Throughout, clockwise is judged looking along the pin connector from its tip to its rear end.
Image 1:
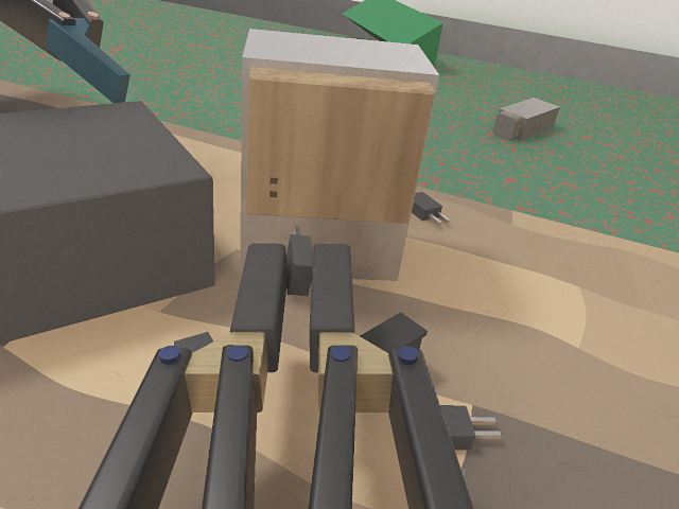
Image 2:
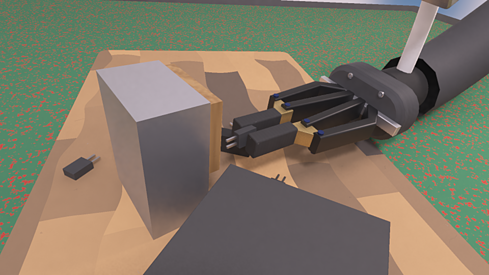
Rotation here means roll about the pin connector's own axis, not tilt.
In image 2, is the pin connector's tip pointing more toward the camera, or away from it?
Toward
